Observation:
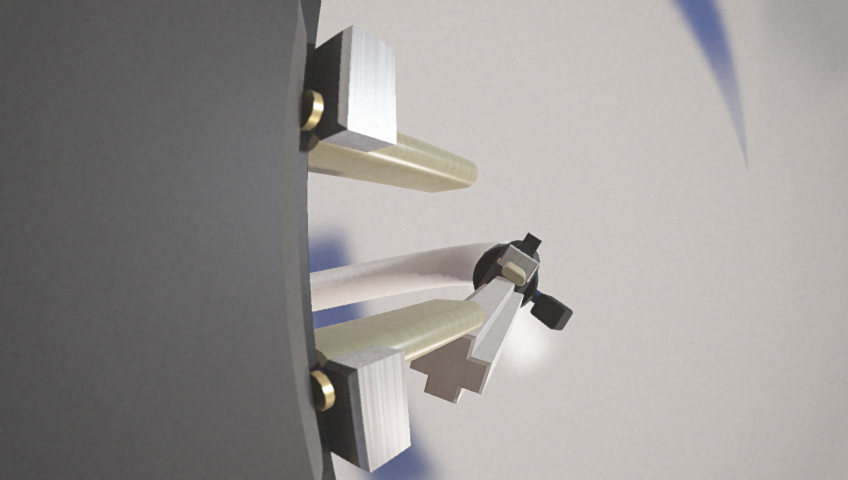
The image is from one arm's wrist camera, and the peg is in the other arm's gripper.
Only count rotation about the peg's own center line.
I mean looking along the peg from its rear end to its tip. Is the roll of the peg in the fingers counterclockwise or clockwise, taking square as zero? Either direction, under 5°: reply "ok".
Clockwise
